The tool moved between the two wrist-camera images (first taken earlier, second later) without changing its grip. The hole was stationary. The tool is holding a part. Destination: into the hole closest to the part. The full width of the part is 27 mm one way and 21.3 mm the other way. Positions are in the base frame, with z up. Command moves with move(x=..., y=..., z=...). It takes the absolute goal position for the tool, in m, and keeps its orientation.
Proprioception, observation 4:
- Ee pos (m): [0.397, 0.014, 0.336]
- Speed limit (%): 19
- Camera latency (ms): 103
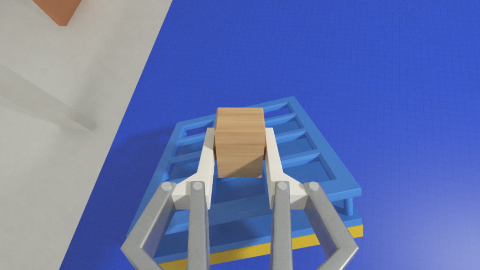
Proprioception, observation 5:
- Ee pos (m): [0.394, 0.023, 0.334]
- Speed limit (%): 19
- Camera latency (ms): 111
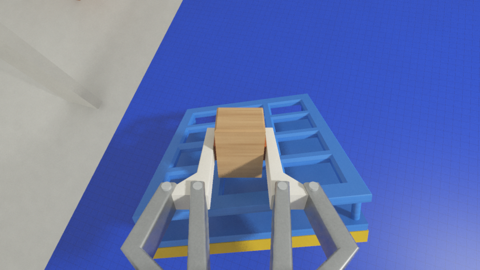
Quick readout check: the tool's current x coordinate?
0.394
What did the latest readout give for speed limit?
19%
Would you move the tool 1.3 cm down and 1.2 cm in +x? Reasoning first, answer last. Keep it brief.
Now at [0.394, 0.023, 0.334]
Move by [0.012, 0.000, -0.013]
x: 0.394 + 0.012 = 0.406
y: 0.023 + 0.000 = 0.023
z: 0.334 - 0.013 = 0.321
Answer: move(x=0.406, y=0.023, z=0.321)
